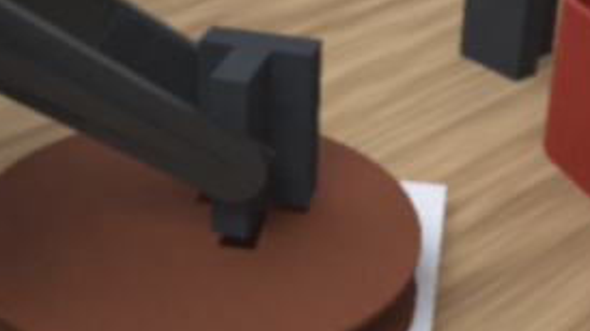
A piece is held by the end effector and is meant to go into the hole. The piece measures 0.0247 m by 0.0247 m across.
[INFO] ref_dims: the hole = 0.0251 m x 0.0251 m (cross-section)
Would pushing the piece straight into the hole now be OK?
Not yet. Roll the piece 7.4° counterclockwise, as seen from its top. Then slide it straight in.
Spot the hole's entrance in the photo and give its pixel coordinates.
(247, 217)
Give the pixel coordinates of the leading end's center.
(247, 205)
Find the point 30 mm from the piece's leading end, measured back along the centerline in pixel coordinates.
(247, 82)
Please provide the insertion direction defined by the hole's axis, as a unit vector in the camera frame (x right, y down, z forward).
[0.02, 0.88, 0.47]
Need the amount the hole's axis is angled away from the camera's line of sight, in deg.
57.9°
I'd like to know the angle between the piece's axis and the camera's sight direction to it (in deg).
58.4°
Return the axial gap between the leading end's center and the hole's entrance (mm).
3 mm
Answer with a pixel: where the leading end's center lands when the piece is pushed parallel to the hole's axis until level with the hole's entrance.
(247, 216)
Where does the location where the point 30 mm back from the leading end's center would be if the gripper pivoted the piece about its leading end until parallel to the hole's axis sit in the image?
(247, 82)
